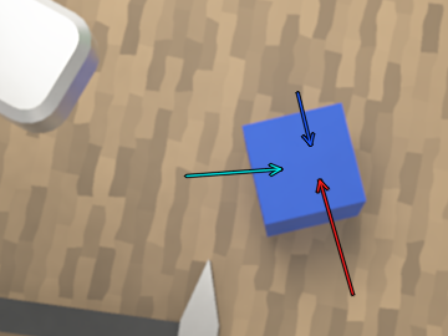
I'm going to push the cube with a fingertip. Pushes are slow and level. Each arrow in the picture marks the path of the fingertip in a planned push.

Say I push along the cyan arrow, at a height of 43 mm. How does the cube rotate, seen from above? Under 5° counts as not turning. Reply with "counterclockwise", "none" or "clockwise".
none
